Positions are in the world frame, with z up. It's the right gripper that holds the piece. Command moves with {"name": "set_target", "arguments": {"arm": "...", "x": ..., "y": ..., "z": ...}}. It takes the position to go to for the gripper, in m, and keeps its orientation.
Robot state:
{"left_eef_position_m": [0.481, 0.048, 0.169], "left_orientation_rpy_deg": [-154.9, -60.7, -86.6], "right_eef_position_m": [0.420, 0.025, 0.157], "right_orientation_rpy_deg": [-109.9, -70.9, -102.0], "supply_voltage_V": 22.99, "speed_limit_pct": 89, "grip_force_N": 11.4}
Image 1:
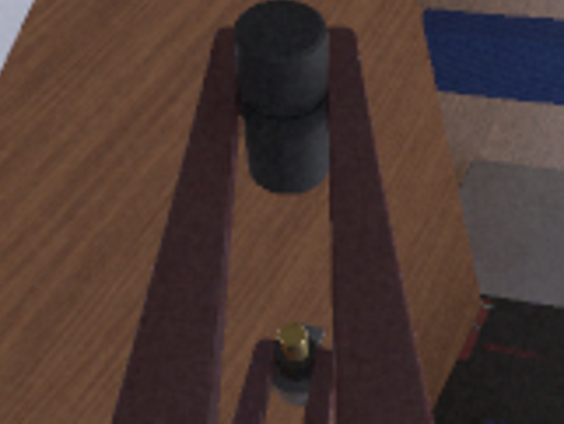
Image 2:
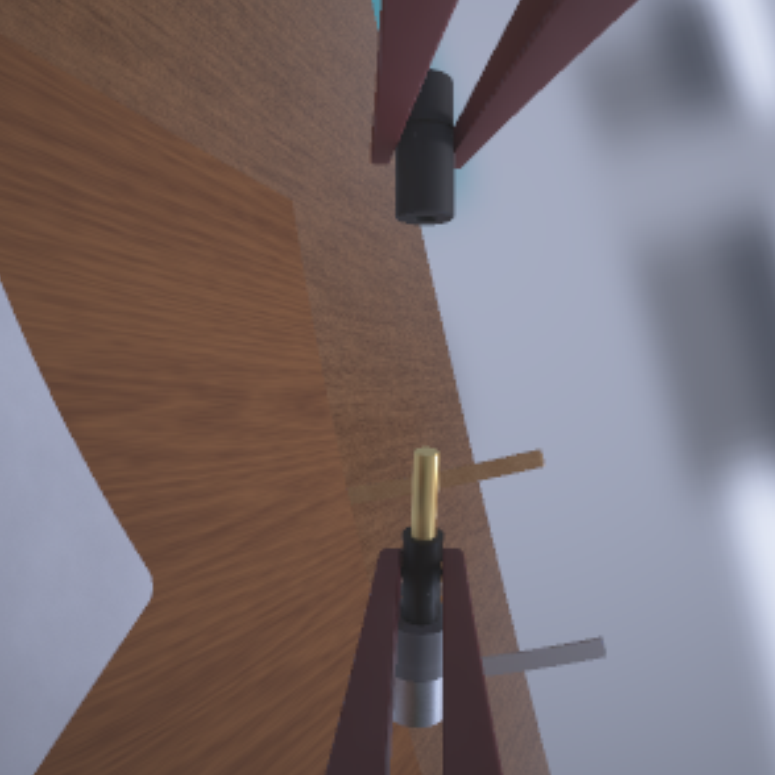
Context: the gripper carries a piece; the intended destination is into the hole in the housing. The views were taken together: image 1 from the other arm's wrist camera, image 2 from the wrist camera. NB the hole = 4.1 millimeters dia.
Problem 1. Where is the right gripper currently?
[0.420, 0.025, 0.157]
